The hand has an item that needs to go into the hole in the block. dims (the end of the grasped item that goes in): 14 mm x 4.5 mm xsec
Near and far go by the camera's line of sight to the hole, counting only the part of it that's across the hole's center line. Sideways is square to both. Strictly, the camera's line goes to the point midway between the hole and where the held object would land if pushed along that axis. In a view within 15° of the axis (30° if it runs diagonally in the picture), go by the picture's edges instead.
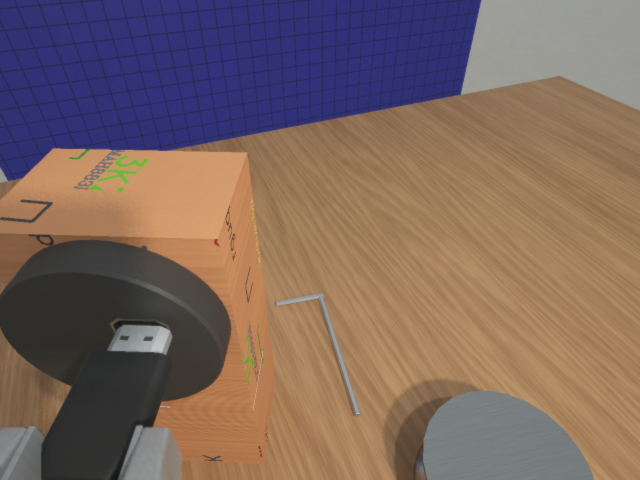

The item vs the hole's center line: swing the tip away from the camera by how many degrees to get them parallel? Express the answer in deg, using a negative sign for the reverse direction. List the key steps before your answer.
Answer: Tip at (144, 330)
30 mm back along its center line: (95, 445)
If it were straight, that would be at (94, 445)
The difference has a component of 0.1 px closer to the camera
At about 1.92 px/mm, that's 0.1 / 1.92 = 0.1 mm
Its tail end leans asin(0.1 / 30) = 0° that way
Answer: 0
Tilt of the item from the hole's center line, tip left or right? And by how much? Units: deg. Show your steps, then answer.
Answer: Tip at (144, 330)
30 mm back along its center line: (95, 445)
If it were straight, that would be at (94, 445)
The difference has a component of 0.2 px right
At about 5.0 px/mm, that's 0.2 / 5.0 = 0.0 mm
Its tail end leans asin(0.0 / 30) = 0° that way
Answer: 0°
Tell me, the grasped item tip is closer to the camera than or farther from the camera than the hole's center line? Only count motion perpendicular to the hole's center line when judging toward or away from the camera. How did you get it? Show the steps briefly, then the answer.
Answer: Tip at (144, 330), hole at (139, 326)
Gap along the axis ≈ 2.3 mm
Pushed straight in, it lands at (147, 323)
Its miss has a component of 5.9 px closer to the camera
Scale that way ≈ 2.17 px/mm
Offset = 5.9 / 2.17 = 2.7 mm
Answer: closer
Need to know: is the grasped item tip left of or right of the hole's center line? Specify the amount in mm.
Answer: right, 1.5 mm
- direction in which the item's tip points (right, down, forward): [0.04, -0.65, 0.76]
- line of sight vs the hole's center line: 57°
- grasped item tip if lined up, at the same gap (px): (136, 333)
